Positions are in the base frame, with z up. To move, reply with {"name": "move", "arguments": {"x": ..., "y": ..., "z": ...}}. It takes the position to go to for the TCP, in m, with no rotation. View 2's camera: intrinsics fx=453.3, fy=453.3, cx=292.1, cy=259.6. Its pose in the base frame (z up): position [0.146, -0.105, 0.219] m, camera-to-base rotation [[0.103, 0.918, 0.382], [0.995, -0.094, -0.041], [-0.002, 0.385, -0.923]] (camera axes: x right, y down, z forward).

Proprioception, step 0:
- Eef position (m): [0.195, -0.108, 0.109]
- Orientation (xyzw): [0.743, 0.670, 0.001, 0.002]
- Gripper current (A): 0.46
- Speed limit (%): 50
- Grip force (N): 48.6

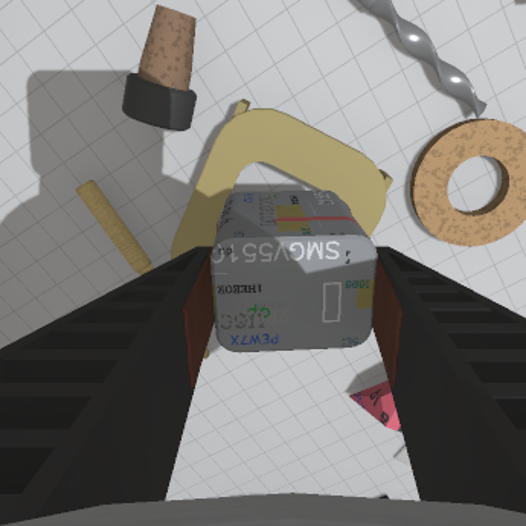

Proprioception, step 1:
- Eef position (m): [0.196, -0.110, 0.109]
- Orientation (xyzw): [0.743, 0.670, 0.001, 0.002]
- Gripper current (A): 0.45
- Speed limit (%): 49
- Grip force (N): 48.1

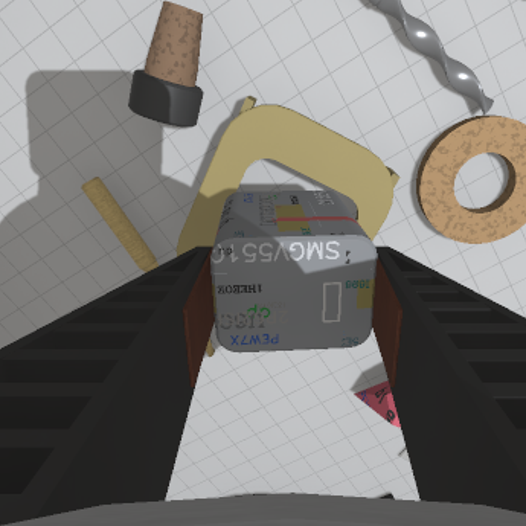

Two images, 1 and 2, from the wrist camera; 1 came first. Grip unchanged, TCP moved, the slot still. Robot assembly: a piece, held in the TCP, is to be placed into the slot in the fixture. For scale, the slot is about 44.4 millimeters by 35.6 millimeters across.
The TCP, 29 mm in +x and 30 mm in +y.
{"name": "move", "arguments": {"x": 0.225, "y": -0.080, "z": 0.109}}
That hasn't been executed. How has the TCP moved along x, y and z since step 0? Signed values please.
[0.001, -0.002, 0.000]
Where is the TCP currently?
[0.196, -0.110, 0.109]
